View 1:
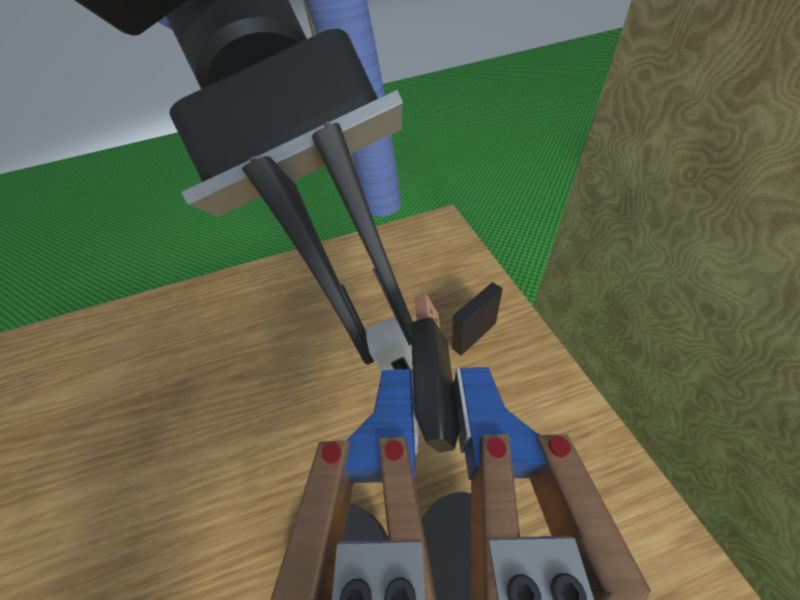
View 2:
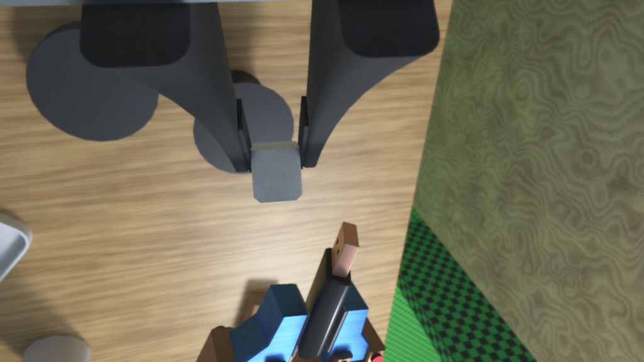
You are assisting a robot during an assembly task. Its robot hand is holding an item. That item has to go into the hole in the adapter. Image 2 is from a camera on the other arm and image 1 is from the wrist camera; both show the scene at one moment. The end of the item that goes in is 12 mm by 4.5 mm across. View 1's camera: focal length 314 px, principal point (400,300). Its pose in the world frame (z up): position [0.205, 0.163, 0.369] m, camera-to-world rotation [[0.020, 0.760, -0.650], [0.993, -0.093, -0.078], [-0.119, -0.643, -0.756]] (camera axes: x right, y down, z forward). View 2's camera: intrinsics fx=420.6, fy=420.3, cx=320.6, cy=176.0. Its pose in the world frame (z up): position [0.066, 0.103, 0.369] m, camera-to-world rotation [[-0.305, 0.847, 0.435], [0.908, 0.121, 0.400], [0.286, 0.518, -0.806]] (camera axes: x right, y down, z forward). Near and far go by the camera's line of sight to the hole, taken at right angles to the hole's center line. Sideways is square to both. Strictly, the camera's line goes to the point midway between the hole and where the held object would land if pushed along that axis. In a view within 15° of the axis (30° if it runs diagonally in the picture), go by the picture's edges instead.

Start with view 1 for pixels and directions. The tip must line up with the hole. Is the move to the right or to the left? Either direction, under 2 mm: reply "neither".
Left
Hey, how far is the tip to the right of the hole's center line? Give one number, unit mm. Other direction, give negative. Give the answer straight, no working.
+19
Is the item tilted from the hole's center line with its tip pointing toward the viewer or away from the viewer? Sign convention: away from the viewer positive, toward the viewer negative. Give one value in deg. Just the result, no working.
-18
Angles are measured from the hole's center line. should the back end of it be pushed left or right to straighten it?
right
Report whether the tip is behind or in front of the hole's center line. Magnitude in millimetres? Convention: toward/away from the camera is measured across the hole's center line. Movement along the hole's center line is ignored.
In front, 29 mm
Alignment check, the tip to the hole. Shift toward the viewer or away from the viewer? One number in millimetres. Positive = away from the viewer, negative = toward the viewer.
+29
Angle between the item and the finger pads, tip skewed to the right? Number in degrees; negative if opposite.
0
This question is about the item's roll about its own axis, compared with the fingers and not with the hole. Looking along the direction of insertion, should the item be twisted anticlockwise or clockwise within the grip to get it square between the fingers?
clockwise
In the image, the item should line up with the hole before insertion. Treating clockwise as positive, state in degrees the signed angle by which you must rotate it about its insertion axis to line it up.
+5°
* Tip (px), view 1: (426,305)
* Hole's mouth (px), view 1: (403,370)
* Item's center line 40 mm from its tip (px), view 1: (437,413)
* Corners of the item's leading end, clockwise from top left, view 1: (414,297), (426,293), (438,313), (426,316)
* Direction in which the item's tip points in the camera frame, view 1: [-0.02, -0.74, 0.67]
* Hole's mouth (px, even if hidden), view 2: (280,192)
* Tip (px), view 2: (350,233)
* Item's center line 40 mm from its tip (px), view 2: (312,328)
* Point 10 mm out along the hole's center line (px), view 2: (282,219)
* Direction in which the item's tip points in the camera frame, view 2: [0.30, -0.86, -0.42]
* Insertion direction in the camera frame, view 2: [-0.05, -0.98, -0.18]
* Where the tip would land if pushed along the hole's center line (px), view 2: (350,207)
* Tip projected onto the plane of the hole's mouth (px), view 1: (421,296)
